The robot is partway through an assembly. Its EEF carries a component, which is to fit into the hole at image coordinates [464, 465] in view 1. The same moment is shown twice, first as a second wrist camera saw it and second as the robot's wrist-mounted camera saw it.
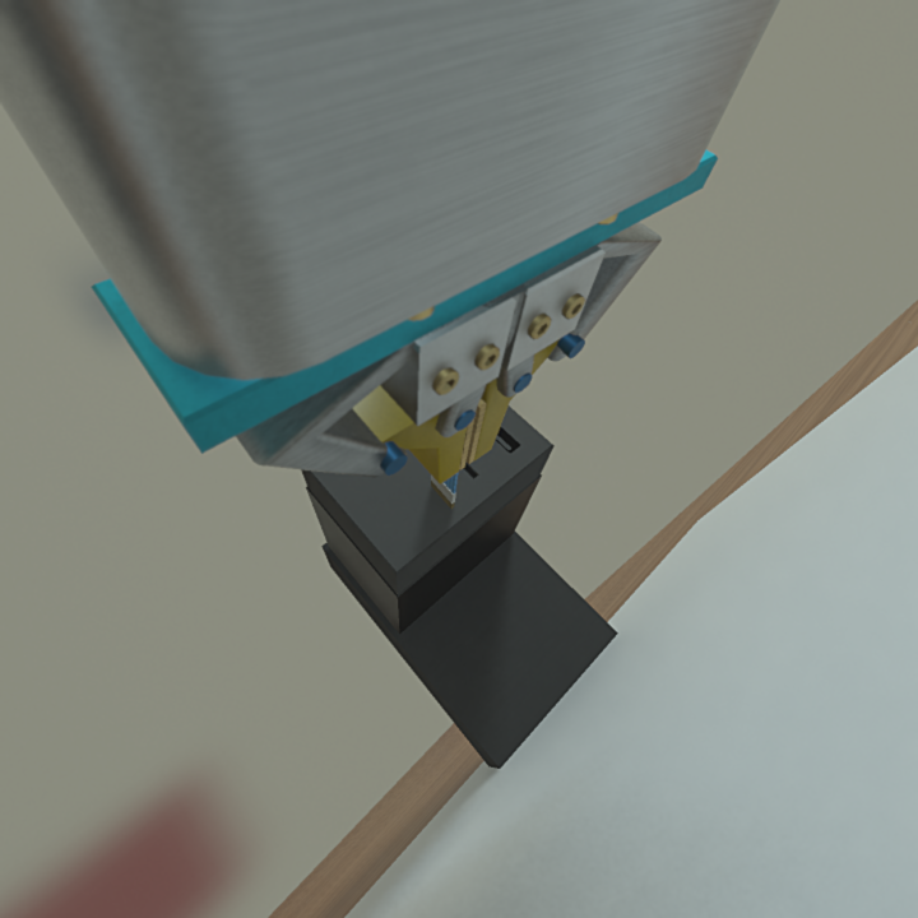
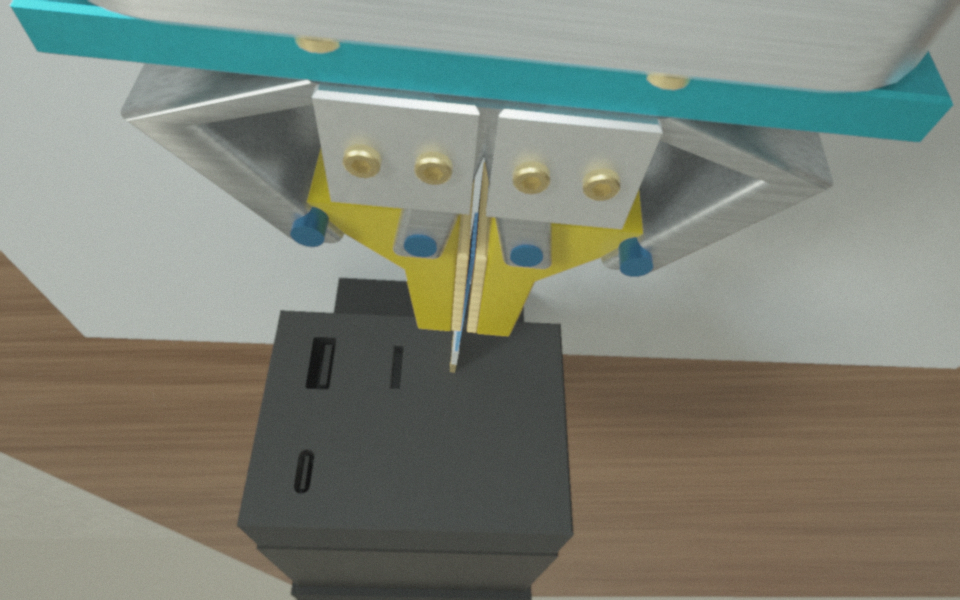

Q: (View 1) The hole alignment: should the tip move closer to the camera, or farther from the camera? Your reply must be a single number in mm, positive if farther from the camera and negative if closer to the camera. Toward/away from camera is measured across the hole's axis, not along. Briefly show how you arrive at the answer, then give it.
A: View 1: tip at [442, 496], hole at [464, 465]
View 2: tip at [454, 353], hole at [397, 365]
Let g be the gap along the axis, d the offset away from view 1's camera, and s the offset to the right in view 1
s ≈ -4.9 mm
In view 1 it looks -10.3 mm out along the axis: 0.51 g + 0.86 d + 0.03 s = -10.3
In view 2 it looks 1.8 mm out along the axis: 0.44 g - 0.46 d + 0.77 s = 1.8
Solving: g = 0.2 mm, d = -11.9 mm
=> 11.9

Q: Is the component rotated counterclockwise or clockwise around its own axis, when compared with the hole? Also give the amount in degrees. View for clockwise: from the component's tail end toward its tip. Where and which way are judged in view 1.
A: 3° clockwise

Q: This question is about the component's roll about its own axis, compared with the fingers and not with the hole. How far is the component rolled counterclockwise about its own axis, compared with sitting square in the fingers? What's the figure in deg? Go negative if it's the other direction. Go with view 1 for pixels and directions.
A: 0

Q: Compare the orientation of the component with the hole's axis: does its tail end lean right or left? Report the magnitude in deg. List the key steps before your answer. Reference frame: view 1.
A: Tip at [442, 496]
10 mm back along its center line: [443, 481]
If it were straight, that would be at [444, 480]
The difference has a component of 0.8 px left
At about 3.62 px/mm, that's 0.8 / 3.62 = 0.2 mm
Its tail end leans asin(0.2 / 10) = 1° that way, so its tip points right
=> 1° left

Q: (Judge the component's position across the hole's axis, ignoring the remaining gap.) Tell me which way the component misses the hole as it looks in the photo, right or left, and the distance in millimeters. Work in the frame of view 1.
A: Left, 4.9 millimeters

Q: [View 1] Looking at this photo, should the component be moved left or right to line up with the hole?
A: It should be moved right.

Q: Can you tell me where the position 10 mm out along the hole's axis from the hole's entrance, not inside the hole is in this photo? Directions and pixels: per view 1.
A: [467, 447]

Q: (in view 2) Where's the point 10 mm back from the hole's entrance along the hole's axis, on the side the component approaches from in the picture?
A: [395, 344]

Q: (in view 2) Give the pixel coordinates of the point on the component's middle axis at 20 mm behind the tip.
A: [462, 306]

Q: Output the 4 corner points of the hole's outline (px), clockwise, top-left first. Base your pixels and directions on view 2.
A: [394, 344], [403, 345], [400, 387], [390, 387]

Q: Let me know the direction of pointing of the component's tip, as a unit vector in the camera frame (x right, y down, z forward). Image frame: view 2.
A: [-0.12, 0.52, 0.85]

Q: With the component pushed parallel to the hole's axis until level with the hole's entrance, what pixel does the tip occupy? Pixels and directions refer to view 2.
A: [453, 353]

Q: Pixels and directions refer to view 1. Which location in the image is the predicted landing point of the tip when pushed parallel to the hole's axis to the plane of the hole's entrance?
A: [442, 496]
